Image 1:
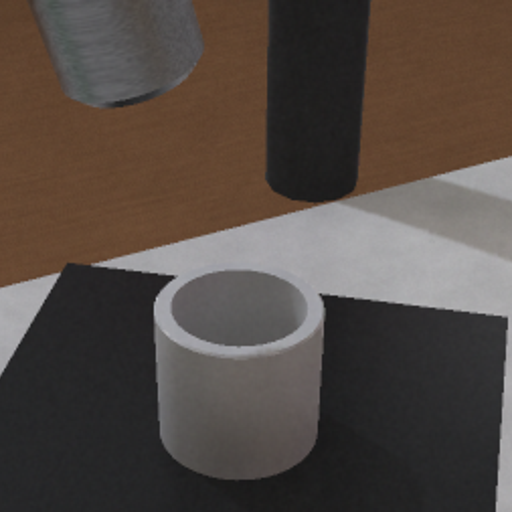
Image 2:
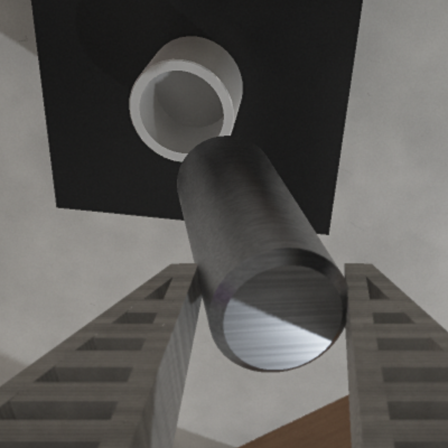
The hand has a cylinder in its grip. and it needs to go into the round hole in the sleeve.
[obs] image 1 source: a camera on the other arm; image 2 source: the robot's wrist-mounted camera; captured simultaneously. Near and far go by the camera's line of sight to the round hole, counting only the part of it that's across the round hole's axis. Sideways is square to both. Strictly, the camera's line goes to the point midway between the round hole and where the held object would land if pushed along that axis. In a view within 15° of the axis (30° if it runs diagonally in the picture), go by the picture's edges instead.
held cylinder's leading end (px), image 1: (136, 75)
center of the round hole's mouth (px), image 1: (239, 306)
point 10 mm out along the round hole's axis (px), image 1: (239, 257)
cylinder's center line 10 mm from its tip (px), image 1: (115, 14)
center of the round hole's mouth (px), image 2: (181, 113)
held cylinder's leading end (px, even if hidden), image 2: (225, 181)
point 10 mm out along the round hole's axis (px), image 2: (175, 125)
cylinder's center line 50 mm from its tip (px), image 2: (266, 277)
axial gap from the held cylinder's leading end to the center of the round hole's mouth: 39.3 mm
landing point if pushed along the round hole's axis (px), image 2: (240, 124)
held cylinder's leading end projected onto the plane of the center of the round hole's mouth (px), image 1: (147, 290)
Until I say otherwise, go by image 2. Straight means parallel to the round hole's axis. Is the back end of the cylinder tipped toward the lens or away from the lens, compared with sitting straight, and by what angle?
Toward the lens, 10°
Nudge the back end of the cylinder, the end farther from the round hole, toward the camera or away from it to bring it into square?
Away from it
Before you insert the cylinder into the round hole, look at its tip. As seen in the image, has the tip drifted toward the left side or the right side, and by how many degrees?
The left side, 12 degrees
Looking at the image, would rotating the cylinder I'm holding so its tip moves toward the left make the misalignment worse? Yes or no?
Yes
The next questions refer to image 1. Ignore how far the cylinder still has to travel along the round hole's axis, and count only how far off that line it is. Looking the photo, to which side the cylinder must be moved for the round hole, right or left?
Right
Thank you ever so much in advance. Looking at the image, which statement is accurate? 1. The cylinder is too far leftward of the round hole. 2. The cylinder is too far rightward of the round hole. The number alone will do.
1
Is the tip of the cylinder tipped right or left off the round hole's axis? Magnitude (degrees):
right, 15°
